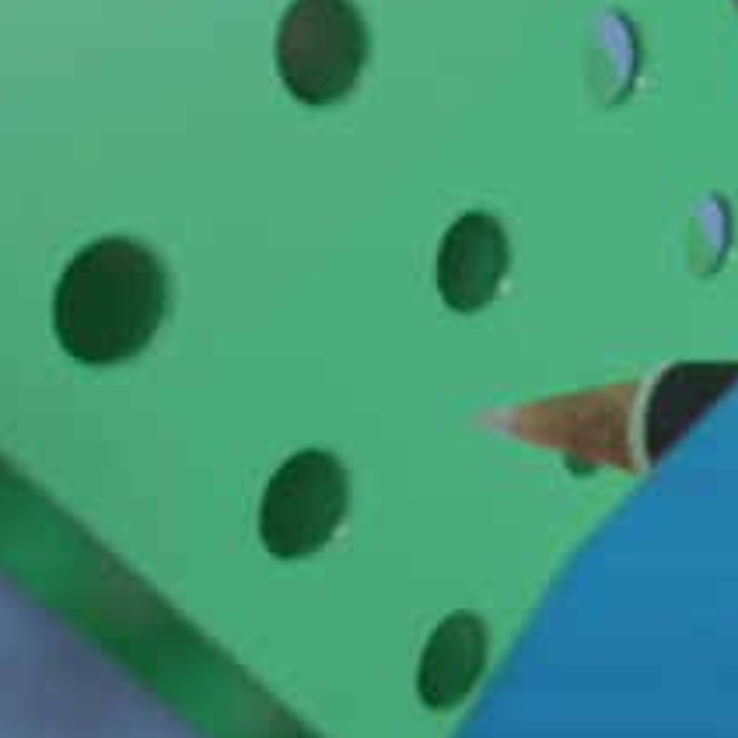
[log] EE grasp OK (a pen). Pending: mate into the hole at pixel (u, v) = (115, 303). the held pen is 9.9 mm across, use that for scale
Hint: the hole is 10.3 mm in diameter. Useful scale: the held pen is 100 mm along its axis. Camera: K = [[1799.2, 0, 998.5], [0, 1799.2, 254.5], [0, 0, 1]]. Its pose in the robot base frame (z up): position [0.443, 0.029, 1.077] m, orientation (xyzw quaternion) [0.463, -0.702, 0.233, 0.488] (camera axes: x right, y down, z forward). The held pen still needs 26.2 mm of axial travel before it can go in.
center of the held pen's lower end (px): [477, 420]
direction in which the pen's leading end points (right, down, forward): [-0.89, 0.02, 0.46]
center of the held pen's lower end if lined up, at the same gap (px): [368, 353]
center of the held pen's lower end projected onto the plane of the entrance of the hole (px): [236, 369]
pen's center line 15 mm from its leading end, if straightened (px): [632, 452]
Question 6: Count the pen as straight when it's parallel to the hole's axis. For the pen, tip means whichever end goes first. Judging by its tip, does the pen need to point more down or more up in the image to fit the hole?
up
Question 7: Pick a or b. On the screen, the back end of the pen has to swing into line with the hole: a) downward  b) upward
a
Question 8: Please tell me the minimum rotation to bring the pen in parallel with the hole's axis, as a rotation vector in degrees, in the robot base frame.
[-2, -8, 0]
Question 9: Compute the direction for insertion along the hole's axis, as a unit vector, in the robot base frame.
[0.00, 0.00, -1.00]
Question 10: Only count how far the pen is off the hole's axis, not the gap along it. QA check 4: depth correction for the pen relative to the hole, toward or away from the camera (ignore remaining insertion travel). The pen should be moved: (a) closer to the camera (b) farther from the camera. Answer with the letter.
a
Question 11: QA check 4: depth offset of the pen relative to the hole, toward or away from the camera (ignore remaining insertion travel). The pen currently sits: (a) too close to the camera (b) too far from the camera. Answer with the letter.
b
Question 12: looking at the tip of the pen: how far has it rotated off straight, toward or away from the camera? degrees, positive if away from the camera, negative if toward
+4°
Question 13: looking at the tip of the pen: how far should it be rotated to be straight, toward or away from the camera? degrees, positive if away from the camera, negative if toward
-4°
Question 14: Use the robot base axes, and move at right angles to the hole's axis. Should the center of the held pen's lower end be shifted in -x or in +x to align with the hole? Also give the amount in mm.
11.1 mm +x
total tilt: 9 degrees
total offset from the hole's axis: 13.8 mm
